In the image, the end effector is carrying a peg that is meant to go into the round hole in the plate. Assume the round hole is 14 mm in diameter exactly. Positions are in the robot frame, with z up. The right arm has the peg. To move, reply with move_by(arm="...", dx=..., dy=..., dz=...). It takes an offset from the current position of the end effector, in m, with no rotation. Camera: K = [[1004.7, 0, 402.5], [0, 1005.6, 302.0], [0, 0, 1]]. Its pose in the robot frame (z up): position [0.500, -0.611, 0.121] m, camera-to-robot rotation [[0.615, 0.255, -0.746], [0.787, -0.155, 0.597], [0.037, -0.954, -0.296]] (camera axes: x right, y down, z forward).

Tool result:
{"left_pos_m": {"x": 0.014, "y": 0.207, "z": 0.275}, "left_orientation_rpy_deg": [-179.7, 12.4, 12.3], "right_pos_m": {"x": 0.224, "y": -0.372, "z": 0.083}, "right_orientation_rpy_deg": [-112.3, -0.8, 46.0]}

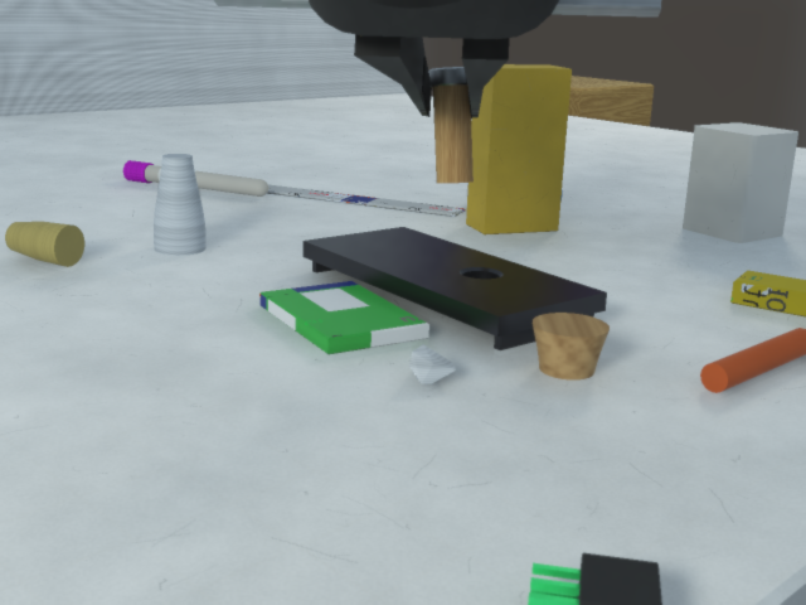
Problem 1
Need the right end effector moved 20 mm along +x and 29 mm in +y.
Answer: move_by(arm="right", dx=0.020, dy=0.029, dz=0.000)
